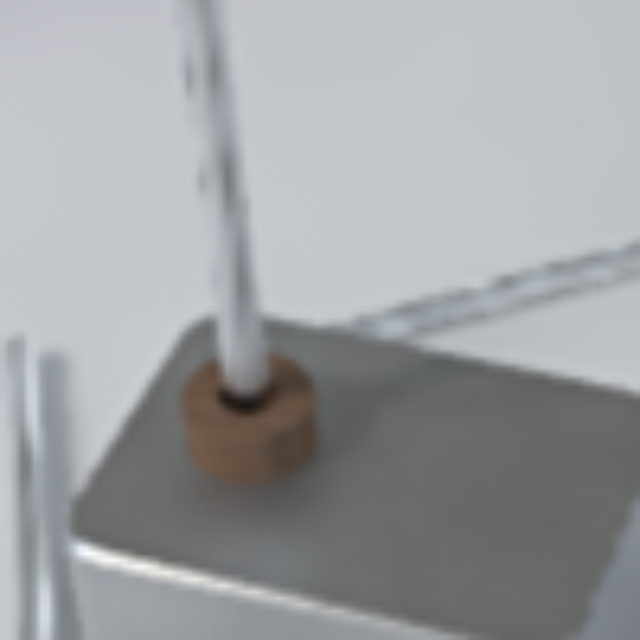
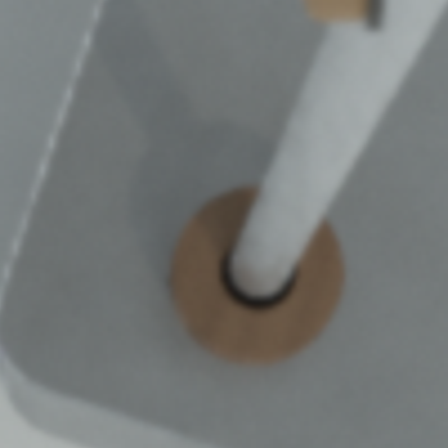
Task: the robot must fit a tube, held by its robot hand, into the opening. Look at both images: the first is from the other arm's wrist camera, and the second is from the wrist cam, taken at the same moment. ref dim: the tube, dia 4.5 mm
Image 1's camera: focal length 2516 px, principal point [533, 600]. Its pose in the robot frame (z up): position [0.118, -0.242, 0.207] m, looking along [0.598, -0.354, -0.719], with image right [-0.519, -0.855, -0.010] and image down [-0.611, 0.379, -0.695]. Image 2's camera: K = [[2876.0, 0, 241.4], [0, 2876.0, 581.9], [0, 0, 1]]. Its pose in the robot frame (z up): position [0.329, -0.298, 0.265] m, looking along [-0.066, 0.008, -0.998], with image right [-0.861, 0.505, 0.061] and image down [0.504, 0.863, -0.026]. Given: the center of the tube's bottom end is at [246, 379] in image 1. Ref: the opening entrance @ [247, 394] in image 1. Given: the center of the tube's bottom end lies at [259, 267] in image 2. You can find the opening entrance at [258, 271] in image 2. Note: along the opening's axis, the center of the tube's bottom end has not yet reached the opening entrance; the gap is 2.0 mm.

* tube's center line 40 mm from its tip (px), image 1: [205, 44]
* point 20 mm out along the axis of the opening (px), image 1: [228, 239]
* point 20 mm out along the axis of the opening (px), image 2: [277, 234]
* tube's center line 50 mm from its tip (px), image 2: [313, 158]
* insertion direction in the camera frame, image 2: [-0.06, 0.03, 1.00]
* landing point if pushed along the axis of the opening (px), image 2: [257, 271]
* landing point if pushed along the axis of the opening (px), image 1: [248, 394]

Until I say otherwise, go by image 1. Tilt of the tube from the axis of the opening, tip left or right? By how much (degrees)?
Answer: 0 degrees
